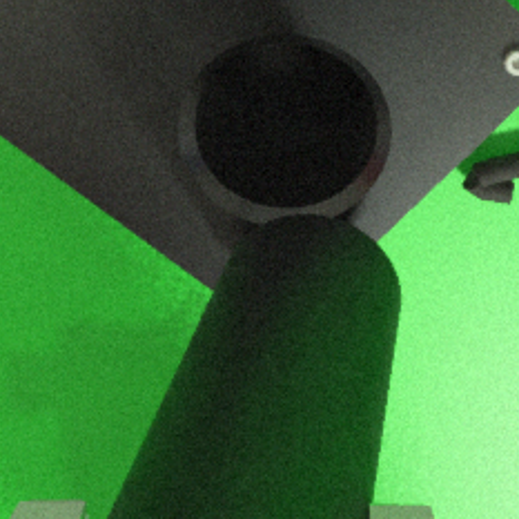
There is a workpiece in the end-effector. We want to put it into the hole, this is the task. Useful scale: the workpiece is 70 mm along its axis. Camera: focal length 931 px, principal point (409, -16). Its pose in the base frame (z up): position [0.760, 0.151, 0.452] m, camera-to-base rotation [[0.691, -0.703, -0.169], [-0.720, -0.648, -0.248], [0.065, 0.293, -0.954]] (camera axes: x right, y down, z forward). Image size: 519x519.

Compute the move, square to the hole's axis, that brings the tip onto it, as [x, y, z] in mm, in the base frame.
[12.2, 17.1, 0.0]
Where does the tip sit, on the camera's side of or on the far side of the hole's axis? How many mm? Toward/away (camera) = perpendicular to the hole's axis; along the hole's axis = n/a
20.1 mm to the far side
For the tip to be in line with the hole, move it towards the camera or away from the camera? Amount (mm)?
20.1 mm towards
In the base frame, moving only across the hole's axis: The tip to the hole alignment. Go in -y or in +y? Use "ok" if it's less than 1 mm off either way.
+y
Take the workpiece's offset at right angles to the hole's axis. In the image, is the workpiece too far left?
No
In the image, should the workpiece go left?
Yes
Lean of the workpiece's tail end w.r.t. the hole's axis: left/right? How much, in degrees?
8 deg left
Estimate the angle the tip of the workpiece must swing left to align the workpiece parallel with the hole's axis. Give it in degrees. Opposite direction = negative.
8
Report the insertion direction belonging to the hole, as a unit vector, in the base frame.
[0.00, 0.00, -1.00]
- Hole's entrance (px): (285, 133)
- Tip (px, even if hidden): (314, 285)
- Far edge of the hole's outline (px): (279, 215)
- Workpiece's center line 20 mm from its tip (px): (286, 380)
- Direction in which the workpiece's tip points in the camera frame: [0.08, -0.29, 0.95]
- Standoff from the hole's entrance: 8.2 mm
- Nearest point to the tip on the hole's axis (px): (282, 159)
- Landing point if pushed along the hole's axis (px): (316, 253)
